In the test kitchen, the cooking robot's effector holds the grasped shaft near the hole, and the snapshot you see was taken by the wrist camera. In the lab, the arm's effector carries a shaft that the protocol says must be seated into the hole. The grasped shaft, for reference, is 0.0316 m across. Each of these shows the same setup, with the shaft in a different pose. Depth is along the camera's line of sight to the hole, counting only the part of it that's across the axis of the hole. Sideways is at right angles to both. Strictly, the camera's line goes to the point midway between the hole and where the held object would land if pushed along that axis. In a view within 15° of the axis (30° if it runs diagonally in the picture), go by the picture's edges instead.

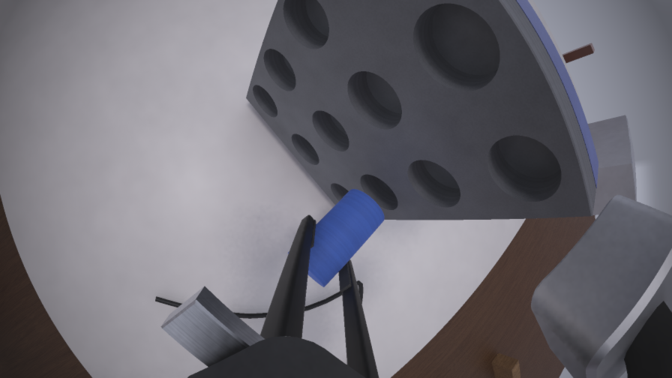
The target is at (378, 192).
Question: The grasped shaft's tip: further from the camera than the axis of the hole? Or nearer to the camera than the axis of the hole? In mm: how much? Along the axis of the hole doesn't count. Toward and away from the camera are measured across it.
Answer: 0.0 mm
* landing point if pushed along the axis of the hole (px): (378, 192)

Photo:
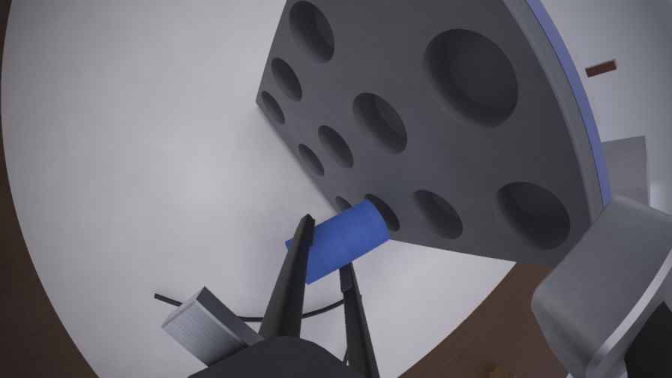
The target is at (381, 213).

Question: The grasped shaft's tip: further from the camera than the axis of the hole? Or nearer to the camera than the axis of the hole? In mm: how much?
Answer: 2.8 mm nearer
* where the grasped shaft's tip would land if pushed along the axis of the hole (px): (383, 213)

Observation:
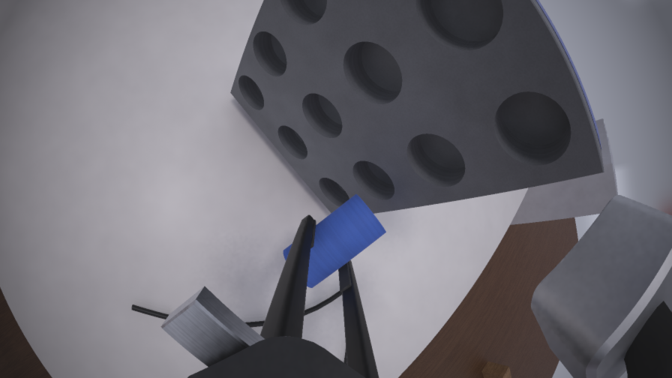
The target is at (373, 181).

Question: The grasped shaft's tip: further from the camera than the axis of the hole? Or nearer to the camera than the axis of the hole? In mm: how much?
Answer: 2.0 mm further
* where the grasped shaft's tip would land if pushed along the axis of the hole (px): (386, 194)

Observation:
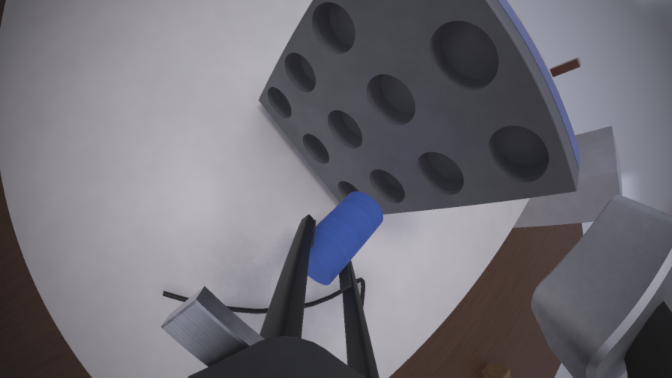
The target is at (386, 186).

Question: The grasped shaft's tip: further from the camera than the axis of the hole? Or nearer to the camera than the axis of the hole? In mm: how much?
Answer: 2.6 mm nearer
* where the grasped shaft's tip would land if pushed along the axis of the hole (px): (387, 184)

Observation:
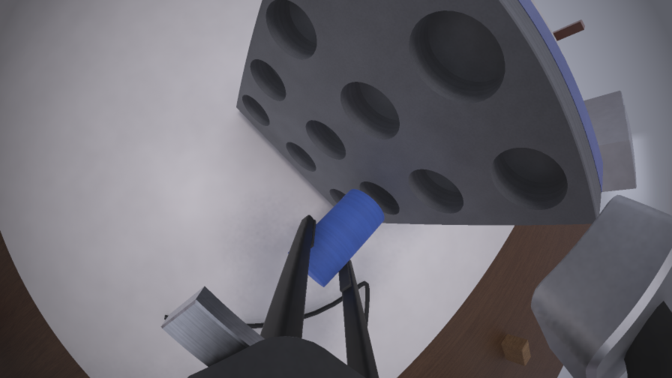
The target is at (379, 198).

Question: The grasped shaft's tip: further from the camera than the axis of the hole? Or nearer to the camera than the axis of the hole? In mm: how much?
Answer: 1.3 mm further
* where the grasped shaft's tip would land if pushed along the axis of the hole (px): (374, 195)

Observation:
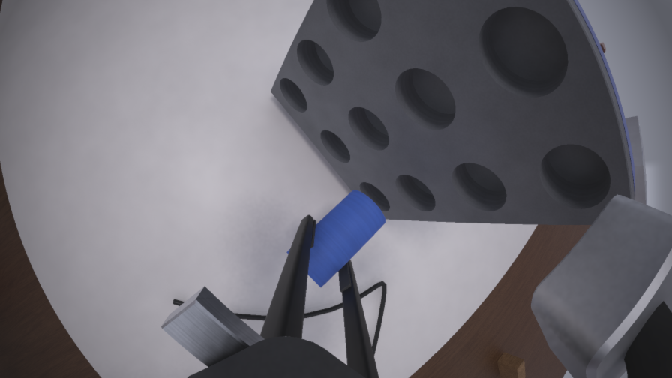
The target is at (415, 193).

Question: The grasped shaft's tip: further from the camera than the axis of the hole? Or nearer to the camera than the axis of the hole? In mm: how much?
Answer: 8.3 mm further
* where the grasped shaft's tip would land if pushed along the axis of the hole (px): (392, 181)

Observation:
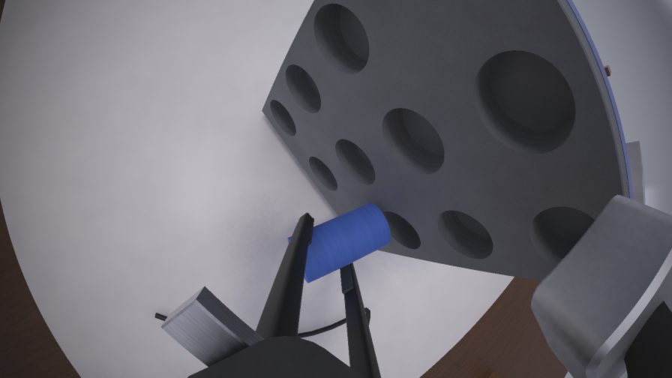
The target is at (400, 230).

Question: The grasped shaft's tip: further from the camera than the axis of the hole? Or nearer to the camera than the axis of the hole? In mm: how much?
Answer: 8.1 mm further
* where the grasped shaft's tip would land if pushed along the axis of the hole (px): (382, 219)

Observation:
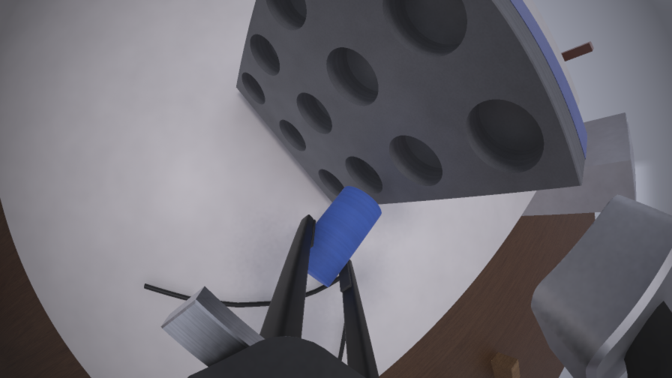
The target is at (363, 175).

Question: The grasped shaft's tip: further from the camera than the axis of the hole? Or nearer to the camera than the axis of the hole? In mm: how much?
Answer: 2.3 mm further
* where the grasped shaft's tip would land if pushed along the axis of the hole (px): (374, 188)
